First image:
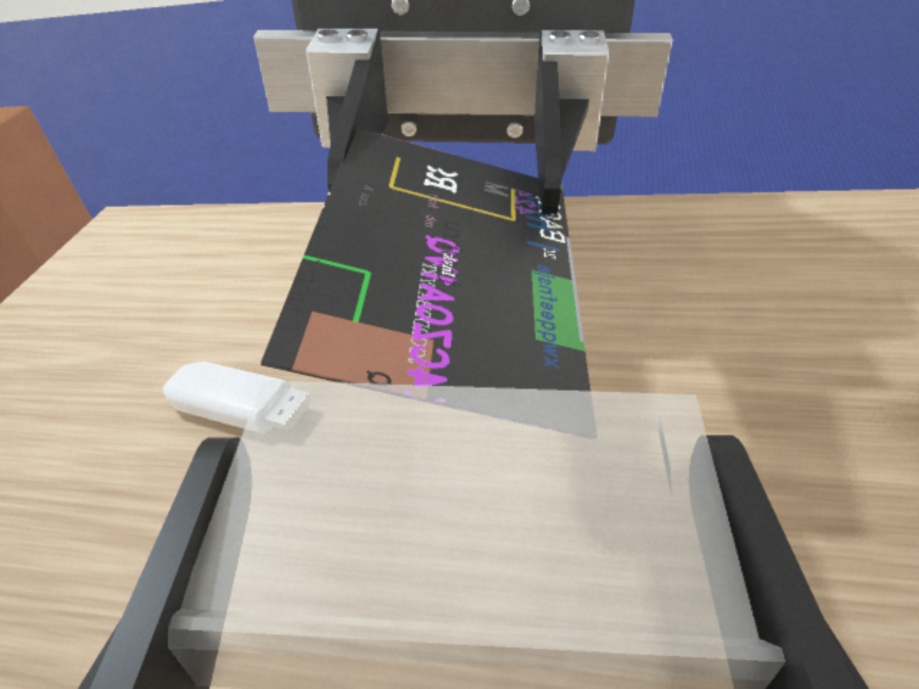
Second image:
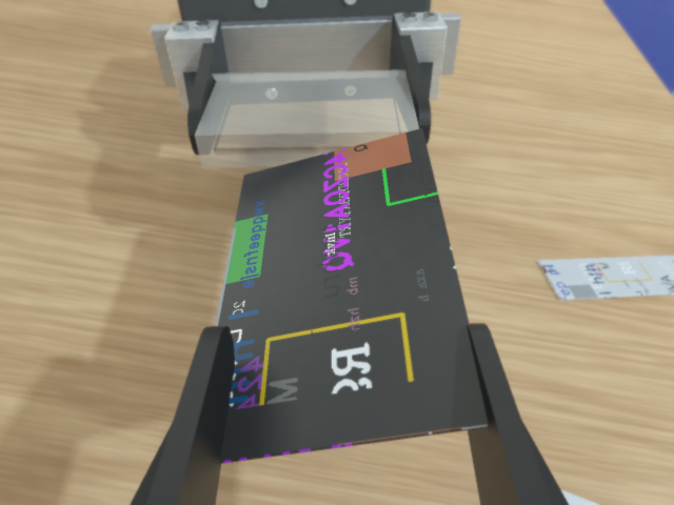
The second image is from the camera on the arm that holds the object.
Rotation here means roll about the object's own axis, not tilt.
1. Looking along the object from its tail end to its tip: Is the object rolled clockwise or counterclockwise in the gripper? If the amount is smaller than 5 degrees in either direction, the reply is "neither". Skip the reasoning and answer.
counterclockwise

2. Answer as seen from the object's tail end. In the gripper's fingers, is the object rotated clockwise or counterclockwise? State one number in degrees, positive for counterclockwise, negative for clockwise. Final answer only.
15.8
